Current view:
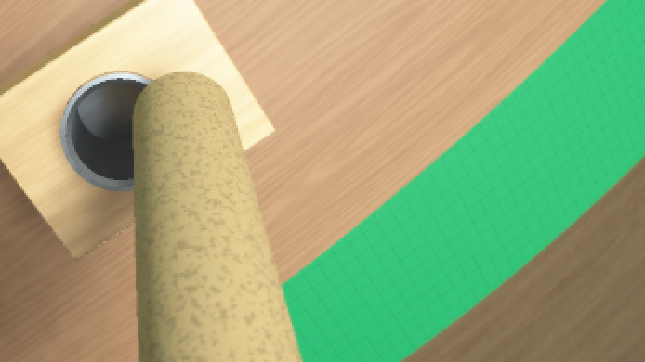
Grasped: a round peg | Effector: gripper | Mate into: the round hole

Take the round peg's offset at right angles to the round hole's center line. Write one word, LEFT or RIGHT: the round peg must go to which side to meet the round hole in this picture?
LEFT

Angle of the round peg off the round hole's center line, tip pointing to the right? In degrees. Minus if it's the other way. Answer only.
3

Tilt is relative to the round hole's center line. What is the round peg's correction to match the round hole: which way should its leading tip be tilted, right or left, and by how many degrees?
Left, 3 degrees

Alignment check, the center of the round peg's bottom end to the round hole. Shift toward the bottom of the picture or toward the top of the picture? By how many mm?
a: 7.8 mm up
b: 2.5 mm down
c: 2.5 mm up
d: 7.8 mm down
d

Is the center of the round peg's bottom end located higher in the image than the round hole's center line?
Yes

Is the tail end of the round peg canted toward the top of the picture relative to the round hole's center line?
No

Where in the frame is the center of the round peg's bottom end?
(182, 115)

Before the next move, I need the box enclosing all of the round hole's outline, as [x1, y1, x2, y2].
[71, 84, 170, 181]

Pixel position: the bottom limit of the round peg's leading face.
(182, 157)

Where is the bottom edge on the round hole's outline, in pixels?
(122, 181)

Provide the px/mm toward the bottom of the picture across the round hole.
3.0

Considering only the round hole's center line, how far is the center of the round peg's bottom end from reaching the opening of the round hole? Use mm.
Hard to tell from nearly end-on: about 0 to 18 mm. A look from the side would settle it.

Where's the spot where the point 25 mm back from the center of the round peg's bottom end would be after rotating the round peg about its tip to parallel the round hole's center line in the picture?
(194, 133)

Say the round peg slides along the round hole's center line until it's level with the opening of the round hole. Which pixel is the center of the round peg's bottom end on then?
(178, 108)

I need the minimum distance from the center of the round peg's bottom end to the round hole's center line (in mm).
20.6
